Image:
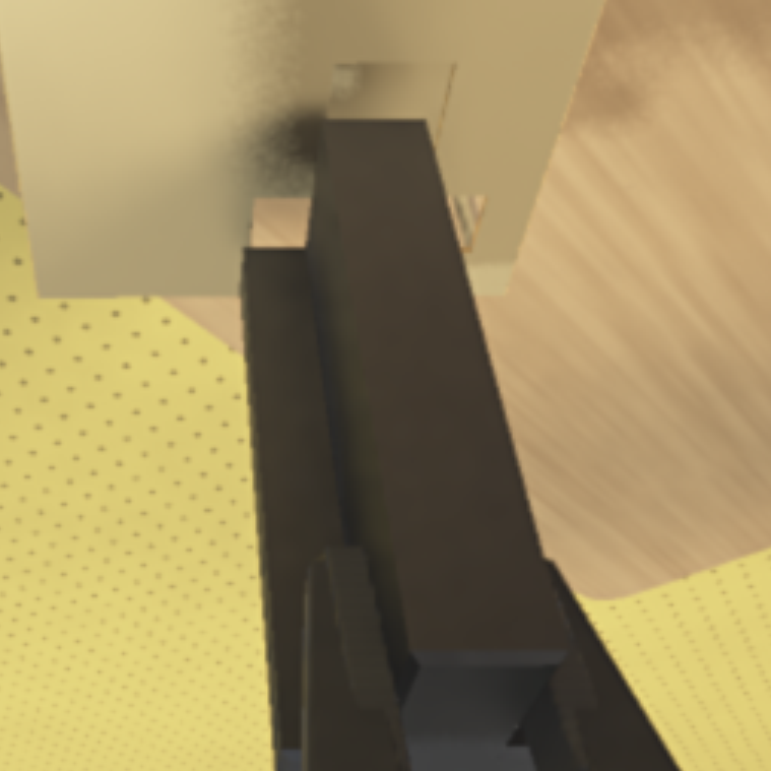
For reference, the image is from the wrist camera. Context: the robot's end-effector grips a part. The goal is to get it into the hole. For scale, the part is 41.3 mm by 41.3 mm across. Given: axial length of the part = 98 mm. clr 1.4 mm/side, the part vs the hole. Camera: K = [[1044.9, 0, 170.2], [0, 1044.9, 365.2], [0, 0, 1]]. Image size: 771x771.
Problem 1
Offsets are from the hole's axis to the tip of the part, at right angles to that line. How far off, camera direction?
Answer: 4 mm too far from the camera.

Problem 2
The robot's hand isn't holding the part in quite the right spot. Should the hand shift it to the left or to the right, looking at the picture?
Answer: It should shift it to the right.
